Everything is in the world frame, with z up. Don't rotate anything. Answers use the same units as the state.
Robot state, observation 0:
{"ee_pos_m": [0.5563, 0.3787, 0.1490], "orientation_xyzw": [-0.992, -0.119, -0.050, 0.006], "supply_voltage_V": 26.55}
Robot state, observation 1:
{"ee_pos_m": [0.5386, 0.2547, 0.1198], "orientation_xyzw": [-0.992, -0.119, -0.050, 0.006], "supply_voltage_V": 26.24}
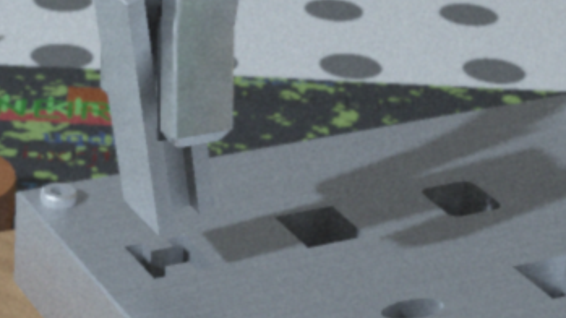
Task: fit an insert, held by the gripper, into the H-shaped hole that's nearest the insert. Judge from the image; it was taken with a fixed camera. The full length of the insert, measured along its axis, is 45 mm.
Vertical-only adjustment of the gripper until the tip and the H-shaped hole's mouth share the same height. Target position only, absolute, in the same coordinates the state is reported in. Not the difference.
[0.5386, 0.2547, 0.1090]
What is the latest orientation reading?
[-0.992, -0.119, -0.050, 0.006]
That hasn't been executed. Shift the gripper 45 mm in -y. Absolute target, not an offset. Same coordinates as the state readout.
[0.5386, 0.2097, 0.1198]
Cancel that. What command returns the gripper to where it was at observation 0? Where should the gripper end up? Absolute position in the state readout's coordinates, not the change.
[0.5563, 0.3787, 0.1490]
